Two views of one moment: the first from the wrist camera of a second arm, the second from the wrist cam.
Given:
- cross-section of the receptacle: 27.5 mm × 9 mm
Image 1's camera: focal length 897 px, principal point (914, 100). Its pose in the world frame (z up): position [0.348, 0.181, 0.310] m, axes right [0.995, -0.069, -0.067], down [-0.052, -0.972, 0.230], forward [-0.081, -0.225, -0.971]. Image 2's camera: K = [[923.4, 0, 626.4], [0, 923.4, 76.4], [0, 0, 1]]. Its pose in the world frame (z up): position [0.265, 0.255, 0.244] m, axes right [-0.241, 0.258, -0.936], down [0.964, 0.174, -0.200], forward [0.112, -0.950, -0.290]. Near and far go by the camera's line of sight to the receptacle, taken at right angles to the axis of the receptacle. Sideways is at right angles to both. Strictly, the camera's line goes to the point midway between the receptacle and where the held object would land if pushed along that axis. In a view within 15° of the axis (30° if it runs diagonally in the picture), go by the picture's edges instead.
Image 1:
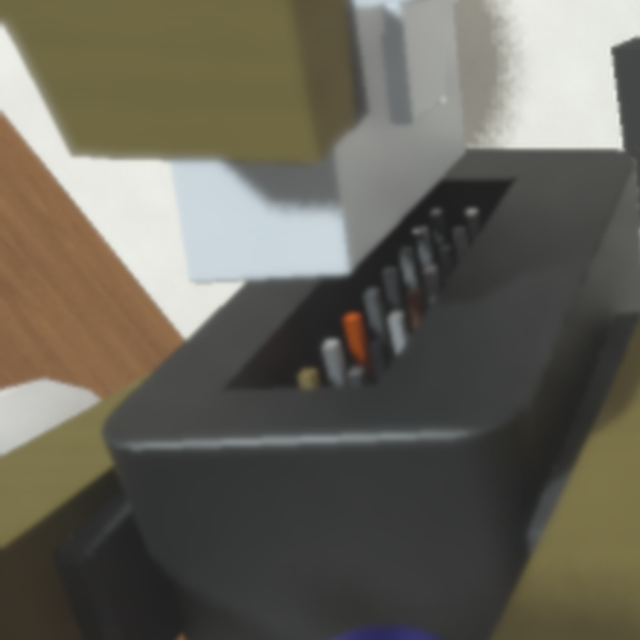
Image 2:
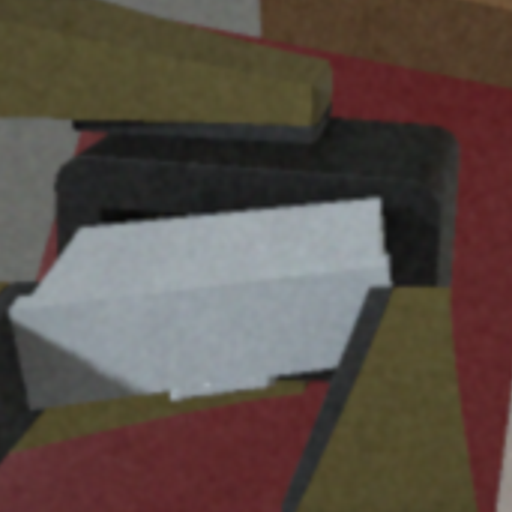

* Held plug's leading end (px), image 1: (356, 207)
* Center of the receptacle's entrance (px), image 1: (397, 263)
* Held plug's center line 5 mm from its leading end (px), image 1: (348, 142)
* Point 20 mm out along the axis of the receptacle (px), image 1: (341, 8)
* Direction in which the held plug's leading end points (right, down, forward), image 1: [-0.03, 0.98, 0.22]
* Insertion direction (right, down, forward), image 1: [-0.04, 0.92, 0.39]
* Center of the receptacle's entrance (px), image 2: (241, 257)
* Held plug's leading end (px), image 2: (241, 251)
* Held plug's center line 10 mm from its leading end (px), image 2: (225, 301)
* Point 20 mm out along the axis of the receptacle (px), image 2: (161, 363)
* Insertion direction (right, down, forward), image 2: [-0.07, -0.25, 0.97]
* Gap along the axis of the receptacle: 4.2 mm
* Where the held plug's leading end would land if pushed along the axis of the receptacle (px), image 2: (254, 233)
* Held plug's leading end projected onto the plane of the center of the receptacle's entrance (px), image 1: (367, 255)

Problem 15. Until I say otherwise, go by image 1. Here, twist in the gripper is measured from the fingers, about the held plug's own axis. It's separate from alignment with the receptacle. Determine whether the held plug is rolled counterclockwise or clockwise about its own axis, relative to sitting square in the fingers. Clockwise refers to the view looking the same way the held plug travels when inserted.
Counterclockwise

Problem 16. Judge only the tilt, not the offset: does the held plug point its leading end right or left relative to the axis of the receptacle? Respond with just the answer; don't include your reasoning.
Left

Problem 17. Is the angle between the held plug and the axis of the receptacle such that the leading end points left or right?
Left

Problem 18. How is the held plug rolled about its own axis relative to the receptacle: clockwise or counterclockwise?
Counterclockwise

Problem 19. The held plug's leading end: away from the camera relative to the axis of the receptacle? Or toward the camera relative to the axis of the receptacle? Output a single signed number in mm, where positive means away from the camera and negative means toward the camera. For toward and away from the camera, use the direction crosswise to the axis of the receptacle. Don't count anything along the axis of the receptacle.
2.5

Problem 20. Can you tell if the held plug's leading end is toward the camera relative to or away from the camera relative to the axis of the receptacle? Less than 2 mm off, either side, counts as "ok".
Away

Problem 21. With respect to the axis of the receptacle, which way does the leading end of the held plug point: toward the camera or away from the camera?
Toward

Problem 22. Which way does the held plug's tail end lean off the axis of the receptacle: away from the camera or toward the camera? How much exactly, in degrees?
9° away
